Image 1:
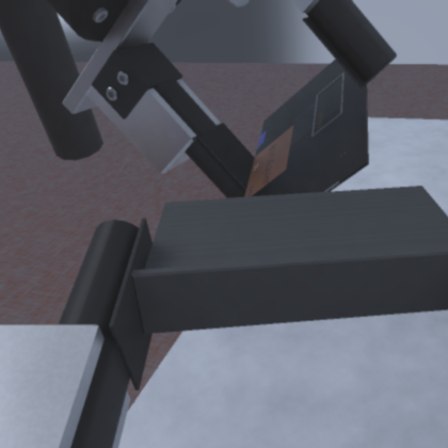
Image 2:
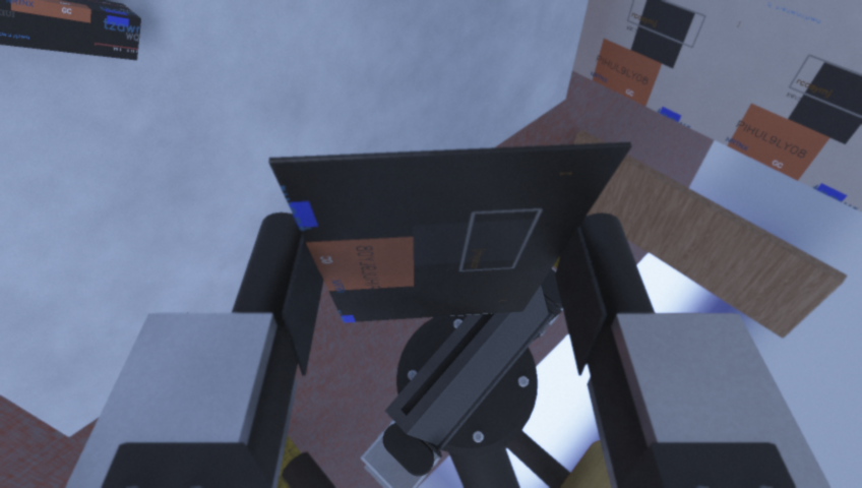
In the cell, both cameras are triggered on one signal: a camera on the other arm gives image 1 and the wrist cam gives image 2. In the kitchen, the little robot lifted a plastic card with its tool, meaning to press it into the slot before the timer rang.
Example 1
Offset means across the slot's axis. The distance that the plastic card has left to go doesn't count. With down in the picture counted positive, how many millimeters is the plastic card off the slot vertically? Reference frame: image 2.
-5.2 mm
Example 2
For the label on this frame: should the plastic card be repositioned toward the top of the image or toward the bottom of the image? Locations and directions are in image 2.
Bottom
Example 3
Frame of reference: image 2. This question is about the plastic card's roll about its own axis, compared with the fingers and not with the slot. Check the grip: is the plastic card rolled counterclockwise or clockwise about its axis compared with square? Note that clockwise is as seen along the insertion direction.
counterclockwise
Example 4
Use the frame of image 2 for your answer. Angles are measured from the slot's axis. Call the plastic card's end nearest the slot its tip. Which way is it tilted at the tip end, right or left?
left
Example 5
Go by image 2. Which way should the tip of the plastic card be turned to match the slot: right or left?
Right
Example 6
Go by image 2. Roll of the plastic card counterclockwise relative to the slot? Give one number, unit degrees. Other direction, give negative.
-42.2
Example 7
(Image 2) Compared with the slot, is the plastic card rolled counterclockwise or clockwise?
clockwise
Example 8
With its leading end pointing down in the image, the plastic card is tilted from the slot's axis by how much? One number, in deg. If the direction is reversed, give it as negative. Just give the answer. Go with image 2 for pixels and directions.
-2.5
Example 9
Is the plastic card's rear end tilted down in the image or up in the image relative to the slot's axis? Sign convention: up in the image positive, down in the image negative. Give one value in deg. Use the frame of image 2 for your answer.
-2.5
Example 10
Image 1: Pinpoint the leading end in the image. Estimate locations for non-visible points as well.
x=292, y=217
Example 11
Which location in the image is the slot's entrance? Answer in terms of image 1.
x=296, y=212
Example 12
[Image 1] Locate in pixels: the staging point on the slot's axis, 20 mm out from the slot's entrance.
x=289, y=184
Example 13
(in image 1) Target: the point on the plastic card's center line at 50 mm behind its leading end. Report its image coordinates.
x=305, y=126
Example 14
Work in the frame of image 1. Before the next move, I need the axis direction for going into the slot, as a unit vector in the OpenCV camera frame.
[0.09, 0.47, -0.88]
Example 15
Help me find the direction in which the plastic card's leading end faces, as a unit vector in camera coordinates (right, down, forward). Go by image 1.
[-0.09, 0.68, -0.73]
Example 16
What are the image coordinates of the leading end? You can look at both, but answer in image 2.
x=433, y=315
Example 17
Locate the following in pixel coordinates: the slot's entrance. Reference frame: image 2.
x=462, y=344
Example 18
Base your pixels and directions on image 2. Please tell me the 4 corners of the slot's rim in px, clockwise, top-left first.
x=516, y=276, x=522, y=281, x=406, y=415, x=400, y=409
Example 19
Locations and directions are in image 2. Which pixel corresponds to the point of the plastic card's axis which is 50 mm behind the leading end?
x=441, y=249
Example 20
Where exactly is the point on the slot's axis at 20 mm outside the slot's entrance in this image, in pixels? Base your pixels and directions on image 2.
x=447, y=325
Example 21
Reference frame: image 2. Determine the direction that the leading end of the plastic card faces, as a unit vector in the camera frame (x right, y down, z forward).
[-0.03, 0.41, 0.91]
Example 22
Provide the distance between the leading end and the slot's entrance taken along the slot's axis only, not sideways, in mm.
14.4 mm
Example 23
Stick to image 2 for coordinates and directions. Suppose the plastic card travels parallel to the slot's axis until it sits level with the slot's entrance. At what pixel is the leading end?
x=446, y=329
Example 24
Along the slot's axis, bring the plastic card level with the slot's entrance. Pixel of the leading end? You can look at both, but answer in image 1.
x=297, y=239
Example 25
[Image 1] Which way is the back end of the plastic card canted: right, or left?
It's canted right.
